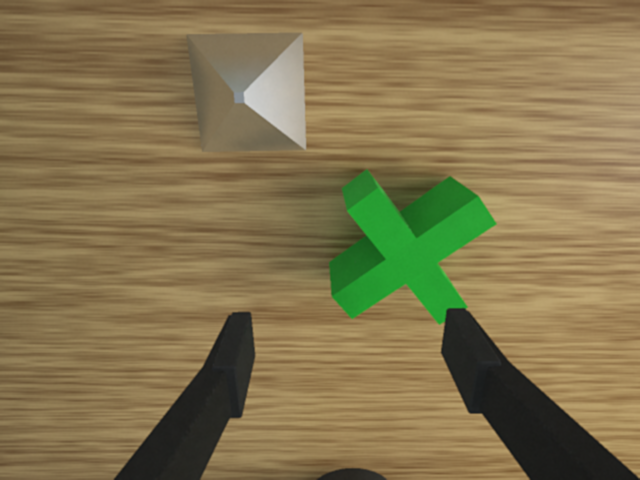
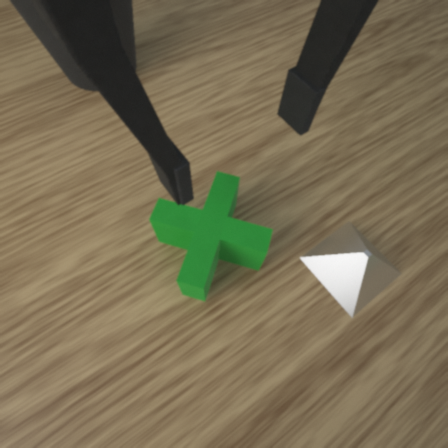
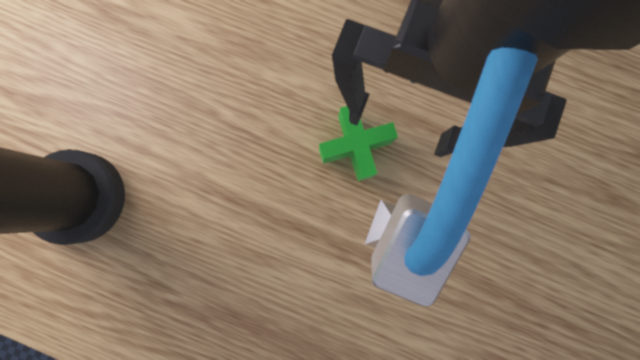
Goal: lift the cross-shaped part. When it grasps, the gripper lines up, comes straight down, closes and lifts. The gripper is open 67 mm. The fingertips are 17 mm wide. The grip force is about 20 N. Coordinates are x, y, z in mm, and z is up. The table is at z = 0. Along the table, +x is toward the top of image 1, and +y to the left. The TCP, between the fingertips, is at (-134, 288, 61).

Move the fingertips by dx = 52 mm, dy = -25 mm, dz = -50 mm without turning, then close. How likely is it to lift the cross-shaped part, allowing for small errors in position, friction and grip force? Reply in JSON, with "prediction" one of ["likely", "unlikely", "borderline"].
{"prediction": "unlikely"}
